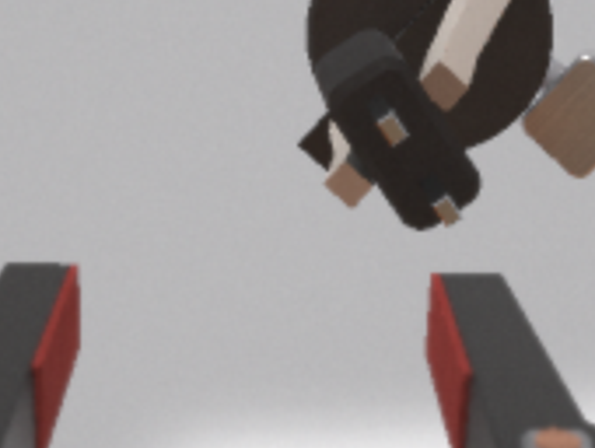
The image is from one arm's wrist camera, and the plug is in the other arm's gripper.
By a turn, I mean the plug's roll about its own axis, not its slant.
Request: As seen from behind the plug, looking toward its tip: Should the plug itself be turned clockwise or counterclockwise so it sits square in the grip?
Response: clockwise

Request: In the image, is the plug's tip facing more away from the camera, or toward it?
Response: toward

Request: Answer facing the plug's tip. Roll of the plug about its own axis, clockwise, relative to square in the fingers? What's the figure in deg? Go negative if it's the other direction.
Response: +16

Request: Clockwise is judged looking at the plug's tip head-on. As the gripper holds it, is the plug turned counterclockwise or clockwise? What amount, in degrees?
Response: 16° clockwise
